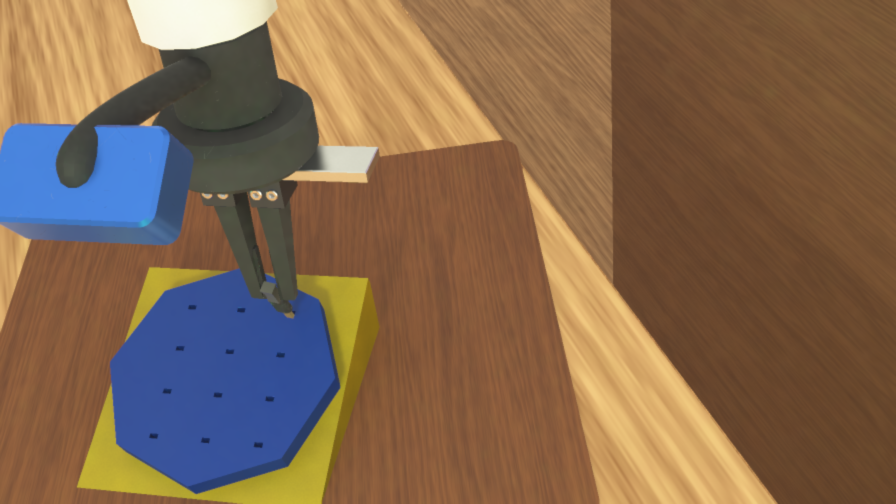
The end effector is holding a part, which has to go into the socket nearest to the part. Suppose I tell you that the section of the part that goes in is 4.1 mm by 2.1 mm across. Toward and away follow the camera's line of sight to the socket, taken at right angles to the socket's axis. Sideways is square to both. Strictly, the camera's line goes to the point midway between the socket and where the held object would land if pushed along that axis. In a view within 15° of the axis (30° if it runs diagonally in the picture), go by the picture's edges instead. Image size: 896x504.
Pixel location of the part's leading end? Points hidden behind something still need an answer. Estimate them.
(290, 316)
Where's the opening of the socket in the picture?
(291, 312)
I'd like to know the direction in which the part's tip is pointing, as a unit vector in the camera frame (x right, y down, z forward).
[0.19, 0.46, 0.87]
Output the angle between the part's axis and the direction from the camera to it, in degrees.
31°
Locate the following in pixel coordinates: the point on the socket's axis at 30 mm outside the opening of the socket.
(274, 286)
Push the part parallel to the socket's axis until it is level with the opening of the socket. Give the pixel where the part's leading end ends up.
(293, 320)
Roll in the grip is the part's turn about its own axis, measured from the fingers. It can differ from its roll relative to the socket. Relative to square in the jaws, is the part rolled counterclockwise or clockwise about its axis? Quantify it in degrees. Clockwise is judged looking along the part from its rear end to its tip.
Can't tell exactly from this view: probably between 26° clockwise and 12° counterclockwise. A closer look or another angle would help.
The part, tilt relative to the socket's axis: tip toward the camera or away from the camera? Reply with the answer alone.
away
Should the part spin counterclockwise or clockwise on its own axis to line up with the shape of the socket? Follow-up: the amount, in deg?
Hard to tell from this view: somewhere between 17° clockwise and 22° counterclockwise. A closer look or another angle would help.
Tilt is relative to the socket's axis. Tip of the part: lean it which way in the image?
Left
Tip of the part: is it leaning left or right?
Right.
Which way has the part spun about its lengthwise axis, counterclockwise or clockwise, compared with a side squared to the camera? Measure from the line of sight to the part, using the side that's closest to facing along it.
counterclockwise
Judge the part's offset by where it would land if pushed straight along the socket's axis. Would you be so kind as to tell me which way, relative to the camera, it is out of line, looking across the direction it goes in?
Toward the camera
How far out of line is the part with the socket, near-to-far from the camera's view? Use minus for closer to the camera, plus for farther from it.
-4.6 mm
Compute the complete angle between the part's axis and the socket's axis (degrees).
4°
